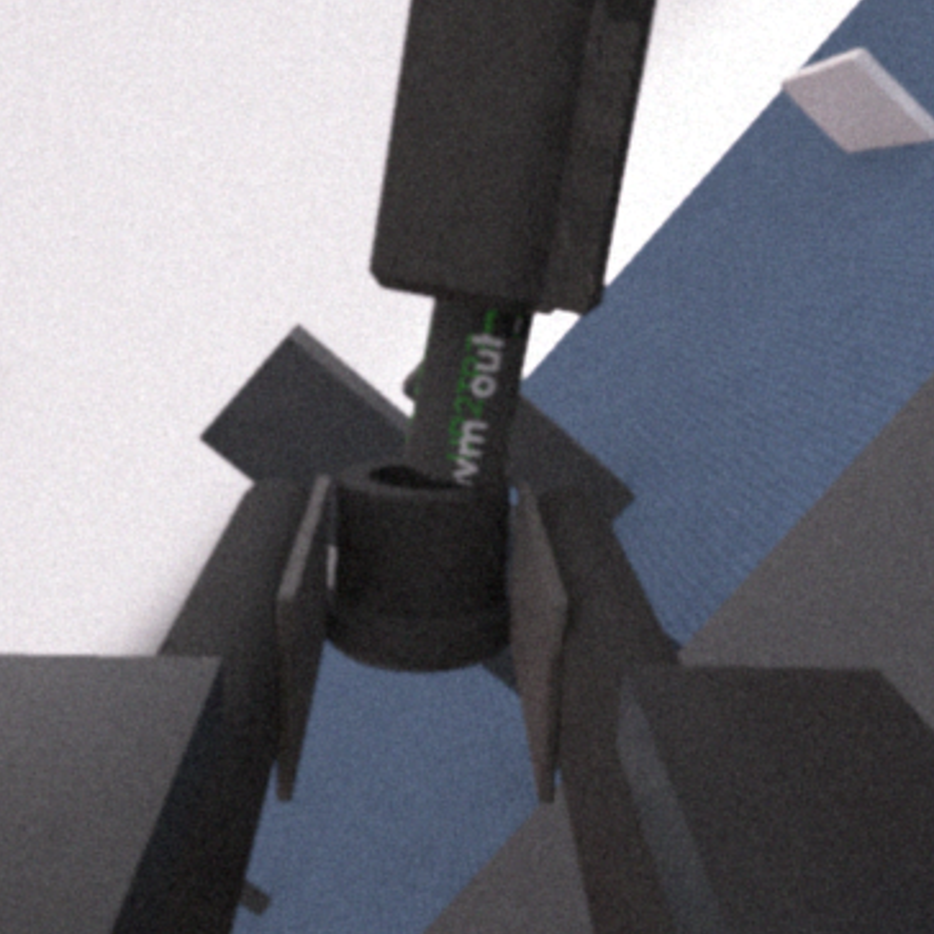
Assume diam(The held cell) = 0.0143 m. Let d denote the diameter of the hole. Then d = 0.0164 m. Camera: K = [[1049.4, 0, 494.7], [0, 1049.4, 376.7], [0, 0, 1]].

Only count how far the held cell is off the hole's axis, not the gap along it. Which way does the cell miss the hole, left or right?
right
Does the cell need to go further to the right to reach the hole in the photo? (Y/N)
N
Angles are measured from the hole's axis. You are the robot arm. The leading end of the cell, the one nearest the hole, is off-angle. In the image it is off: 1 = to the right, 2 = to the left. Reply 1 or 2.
2
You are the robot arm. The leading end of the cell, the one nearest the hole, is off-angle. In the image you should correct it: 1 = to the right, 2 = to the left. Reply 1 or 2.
1
